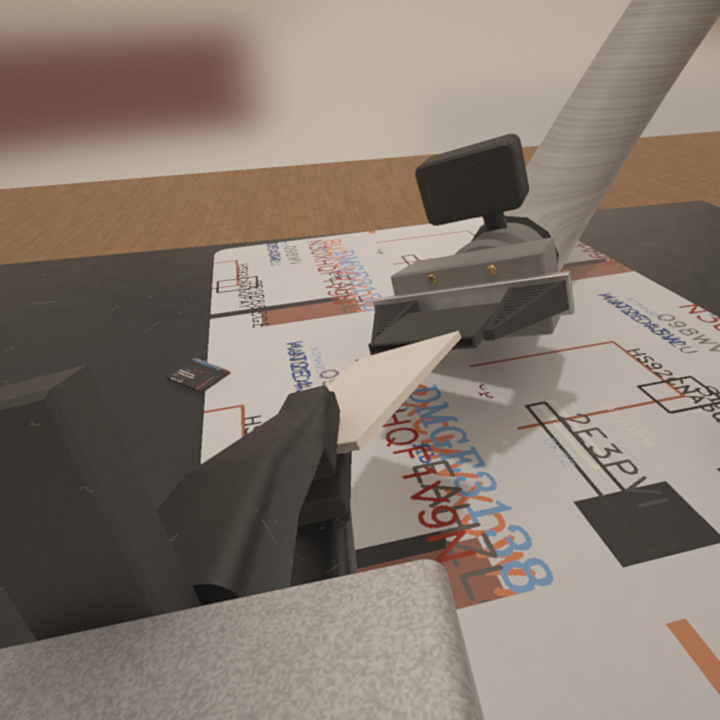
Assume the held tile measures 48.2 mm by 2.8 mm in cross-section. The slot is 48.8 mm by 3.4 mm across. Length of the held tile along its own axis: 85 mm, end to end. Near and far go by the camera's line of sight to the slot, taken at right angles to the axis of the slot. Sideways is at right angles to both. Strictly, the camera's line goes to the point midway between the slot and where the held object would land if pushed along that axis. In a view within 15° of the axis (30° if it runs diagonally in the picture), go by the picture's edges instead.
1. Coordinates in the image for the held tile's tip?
[407, 348]
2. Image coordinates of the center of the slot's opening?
[419, 346]
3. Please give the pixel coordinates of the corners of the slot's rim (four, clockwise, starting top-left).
[370, 346], [472, 338], [473, 345], [371, 353]
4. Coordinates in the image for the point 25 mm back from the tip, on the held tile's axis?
[381, 372]
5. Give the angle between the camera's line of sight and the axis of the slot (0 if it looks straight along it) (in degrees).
30
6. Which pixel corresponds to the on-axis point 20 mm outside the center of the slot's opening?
[400, 363]
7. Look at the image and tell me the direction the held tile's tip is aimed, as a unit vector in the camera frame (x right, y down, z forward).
[0.46, -0.37, 0.80]
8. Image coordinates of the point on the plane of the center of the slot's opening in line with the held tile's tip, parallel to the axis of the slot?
[418, 338]
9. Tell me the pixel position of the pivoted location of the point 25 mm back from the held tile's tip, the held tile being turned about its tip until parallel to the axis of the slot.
[381, 372]
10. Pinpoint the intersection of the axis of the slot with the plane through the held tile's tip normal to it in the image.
[408, 356]
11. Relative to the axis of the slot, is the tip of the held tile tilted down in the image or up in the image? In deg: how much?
0 degrees
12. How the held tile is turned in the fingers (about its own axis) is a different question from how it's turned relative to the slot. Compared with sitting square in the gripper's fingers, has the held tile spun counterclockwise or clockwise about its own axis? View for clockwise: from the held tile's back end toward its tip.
counterclockwise
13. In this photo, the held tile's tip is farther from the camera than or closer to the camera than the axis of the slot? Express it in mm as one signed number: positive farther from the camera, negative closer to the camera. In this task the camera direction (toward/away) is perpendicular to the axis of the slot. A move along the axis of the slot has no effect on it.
-2.3
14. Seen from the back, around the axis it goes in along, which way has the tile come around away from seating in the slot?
Counterclockwise
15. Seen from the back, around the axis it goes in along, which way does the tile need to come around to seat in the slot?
Clockwise
